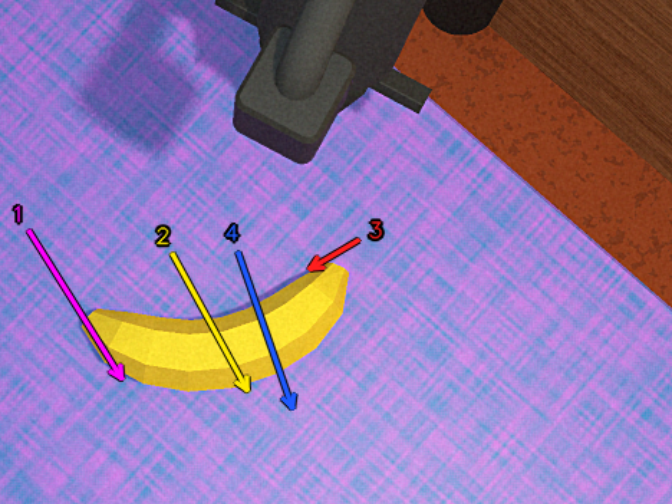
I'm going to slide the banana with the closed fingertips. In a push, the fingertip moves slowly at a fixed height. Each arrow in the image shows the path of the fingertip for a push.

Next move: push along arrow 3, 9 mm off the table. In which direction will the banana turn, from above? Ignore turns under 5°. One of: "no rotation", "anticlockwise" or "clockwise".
no rotation
